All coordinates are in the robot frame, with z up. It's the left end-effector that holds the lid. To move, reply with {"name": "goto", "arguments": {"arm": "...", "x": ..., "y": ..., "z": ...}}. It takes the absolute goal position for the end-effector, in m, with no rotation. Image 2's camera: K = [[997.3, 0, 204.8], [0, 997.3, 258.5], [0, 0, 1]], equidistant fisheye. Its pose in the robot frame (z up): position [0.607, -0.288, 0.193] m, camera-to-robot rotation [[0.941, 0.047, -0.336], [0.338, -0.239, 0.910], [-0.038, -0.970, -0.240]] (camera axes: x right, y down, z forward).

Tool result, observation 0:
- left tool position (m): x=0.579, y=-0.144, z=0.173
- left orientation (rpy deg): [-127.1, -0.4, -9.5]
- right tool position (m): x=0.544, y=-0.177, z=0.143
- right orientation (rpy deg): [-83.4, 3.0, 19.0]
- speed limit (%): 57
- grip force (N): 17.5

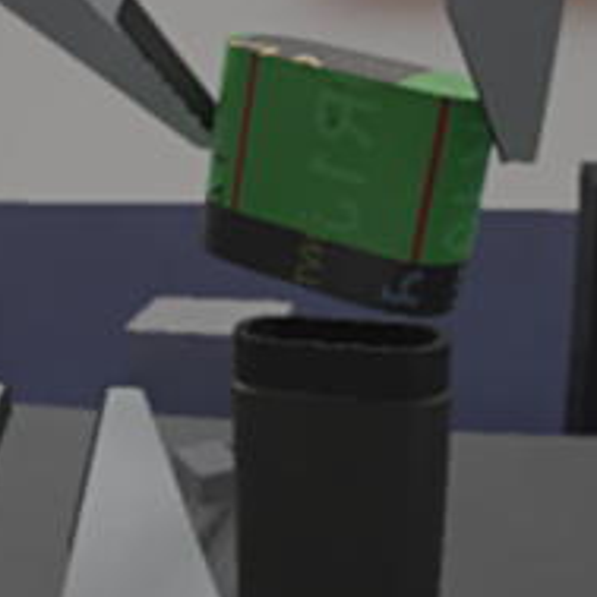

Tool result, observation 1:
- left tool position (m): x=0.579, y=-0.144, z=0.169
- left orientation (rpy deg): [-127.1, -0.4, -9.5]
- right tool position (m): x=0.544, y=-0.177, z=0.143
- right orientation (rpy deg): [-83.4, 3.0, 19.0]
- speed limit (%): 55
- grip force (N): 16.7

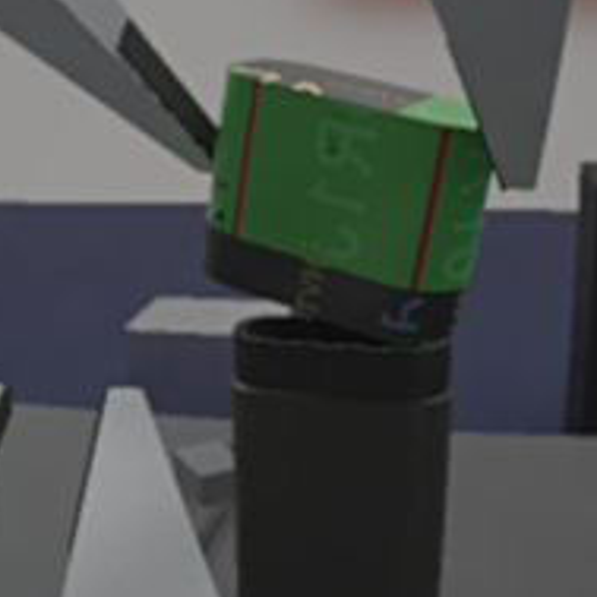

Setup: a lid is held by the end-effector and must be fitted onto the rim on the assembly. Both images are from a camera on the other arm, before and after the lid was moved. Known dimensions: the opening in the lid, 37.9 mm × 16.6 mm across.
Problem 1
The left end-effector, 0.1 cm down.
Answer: {"name": "goto", "arguments": {"arm": "left", "x": 0.579, "y": -0.144, "z": 0.168}}
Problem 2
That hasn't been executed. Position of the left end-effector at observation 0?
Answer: x=0.579, y=-0.144, z=0.173
